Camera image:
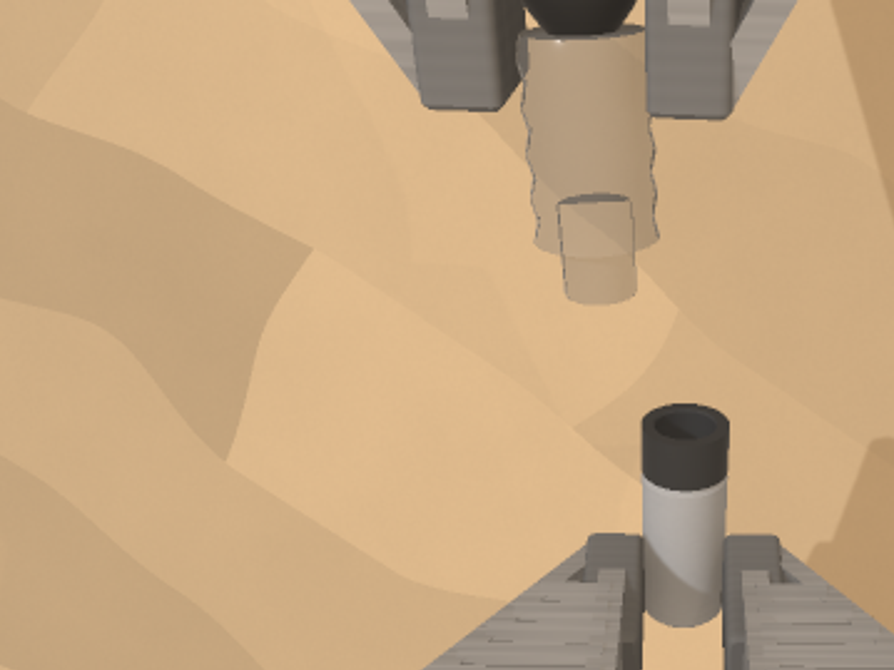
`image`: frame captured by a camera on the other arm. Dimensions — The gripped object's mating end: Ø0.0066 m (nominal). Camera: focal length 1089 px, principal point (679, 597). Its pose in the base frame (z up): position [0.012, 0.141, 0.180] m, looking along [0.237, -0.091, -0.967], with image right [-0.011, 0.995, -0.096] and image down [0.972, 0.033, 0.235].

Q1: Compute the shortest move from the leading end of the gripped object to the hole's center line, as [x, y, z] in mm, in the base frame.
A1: [-7.2, 6.4, -16.9]
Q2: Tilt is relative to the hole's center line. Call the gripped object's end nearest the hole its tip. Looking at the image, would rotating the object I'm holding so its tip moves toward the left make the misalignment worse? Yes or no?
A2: No
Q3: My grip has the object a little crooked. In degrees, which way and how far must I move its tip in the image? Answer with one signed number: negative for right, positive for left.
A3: 2°
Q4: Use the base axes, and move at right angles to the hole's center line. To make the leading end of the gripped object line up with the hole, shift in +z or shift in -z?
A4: -z
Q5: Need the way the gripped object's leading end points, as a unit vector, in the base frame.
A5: [0.93, 0.00, -0.36]
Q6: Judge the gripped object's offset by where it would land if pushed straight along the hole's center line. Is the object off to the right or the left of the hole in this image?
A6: The left
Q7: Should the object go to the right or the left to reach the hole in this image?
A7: The right
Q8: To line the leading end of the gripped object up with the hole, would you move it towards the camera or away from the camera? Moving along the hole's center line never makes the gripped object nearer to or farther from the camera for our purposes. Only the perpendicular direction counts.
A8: Away
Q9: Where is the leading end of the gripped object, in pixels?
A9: (601, 293)
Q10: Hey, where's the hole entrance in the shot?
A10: (685, 424)
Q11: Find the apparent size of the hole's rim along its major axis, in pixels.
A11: 60
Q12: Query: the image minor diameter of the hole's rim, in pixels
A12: 29
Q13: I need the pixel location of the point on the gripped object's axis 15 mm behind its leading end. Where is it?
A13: (588, 117)
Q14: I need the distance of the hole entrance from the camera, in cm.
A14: 12.9 cm
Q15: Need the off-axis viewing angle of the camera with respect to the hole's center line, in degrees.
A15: 62
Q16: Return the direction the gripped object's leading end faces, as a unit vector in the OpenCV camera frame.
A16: [0.03, 0.82, 0.57]
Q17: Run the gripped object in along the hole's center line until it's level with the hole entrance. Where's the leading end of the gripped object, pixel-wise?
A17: (608, 505)
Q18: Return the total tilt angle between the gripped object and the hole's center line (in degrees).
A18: 4
